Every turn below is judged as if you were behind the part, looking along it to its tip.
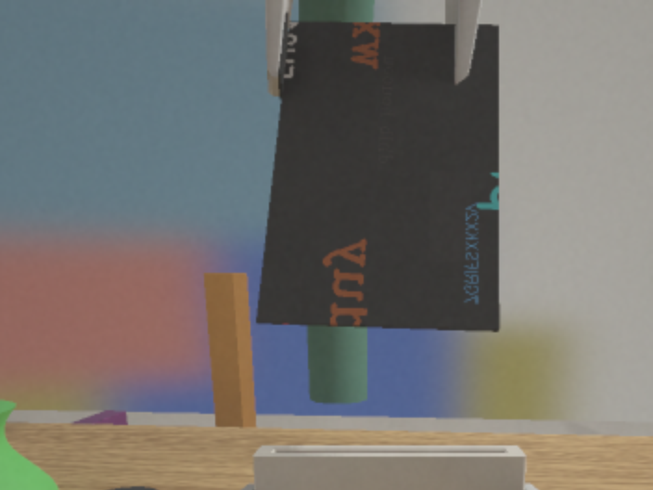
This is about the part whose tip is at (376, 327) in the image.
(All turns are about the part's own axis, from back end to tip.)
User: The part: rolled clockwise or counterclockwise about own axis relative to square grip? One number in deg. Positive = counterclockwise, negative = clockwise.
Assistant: -9
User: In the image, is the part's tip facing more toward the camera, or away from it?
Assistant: toward
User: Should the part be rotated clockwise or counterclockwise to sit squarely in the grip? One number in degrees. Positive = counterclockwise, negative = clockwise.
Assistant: 9
